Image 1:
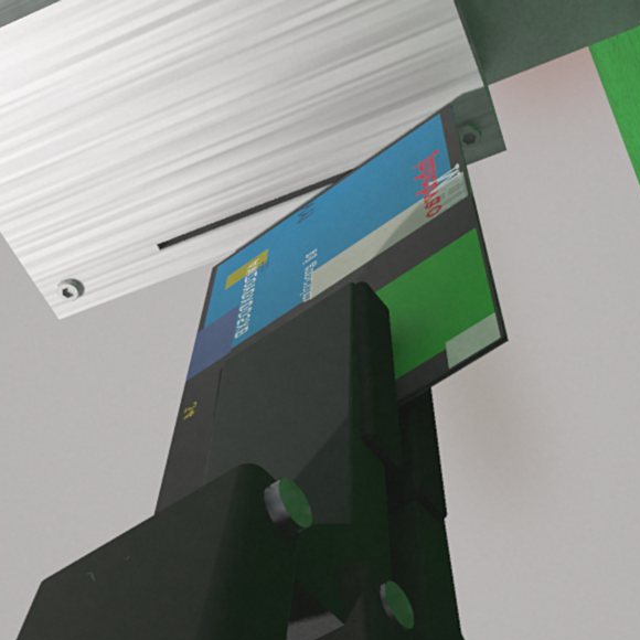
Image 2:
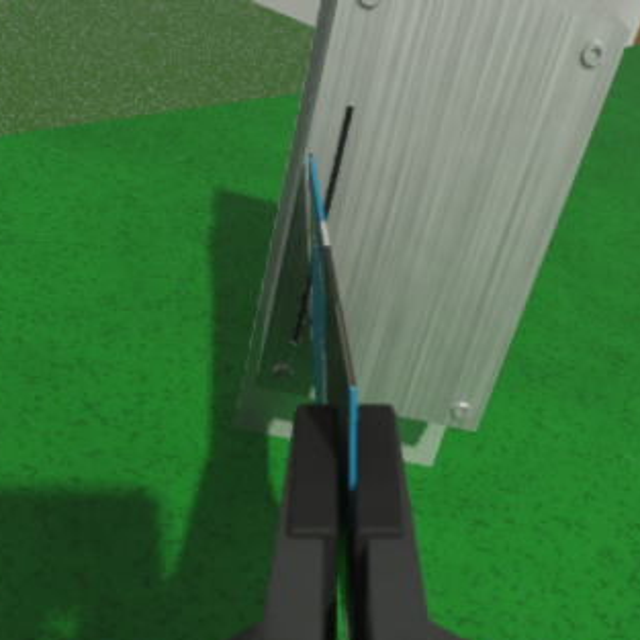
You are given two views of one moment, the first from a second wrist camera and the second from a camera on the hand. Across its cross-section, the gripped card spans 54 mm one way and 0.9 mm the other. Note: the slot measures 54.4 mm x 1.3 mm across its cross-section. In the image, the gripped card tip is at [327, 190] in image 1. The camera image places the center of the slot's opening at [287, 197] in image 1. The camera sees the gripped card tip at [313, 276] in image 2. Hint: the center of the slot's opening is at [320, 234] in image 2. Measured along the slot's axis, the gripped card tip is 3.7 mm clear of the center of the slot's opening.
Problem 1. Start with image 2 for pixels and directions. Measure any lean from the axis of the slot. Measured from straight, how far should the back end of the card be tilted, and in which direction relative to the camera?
2°, toward the camera

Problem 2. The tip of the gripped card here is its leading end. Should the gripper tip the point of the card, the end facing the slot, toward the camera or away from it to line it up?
Away from it

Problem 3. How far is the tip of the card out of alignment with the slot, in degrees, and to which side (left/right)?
5 degrees, left

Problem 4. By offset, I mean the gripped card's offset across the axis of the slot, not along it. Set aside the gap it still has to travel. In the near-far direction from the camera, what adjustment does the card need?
Move it nearer the camera.

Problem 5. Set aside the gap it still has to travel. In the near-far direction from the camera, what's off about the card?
It's too far from the camera.

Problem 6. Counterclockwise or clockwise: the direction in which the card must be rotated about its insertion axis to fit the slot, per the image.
clockwise

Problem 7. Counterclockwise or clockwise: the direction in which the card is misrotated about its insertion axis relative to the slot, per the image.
counterclockwise
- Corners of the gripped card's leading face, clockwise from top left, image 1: [218, 263], [443, 107], [445, 111], [221, 266]
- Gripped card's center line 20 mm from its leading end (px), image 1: [325, 233]
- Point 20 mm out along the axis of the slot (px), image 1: [285, 251]
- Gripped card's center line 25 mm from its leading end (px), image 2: [321, 334]
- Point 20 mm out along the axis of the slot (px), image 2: [318, 272]
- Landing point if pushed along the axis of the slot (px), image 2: [313, 269]
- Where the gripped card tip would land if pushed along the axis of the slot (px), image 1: [327, 180]

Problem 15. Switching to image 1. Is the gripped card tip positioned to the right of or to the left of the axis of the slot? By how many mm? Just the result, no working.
7.4 mm right

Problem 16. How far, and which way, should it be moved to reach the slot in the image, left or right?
7.4 mm left
